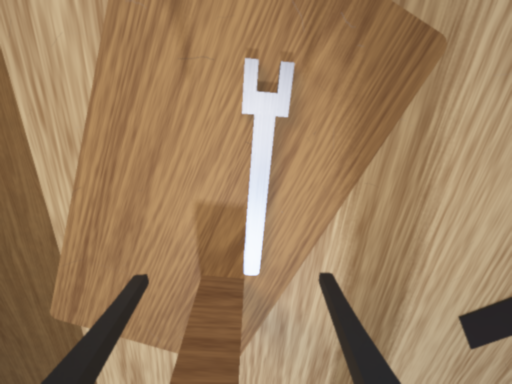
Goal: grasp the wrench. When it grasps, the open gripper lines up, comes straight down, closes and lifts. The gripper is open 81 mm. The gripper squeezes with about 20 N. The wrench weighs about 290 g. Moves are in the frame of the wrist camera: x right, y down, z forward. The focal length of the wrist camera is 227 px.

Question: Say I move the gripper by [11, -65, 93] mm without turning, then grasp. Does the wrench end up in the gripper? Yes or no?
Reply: Yes

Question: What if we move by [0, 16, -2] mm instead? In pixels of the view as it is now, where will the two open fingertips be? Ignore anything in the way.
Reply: [145, 314] and [320, 312]

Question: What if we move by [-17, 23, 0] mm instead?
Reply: [113, 326] and [284, 324]
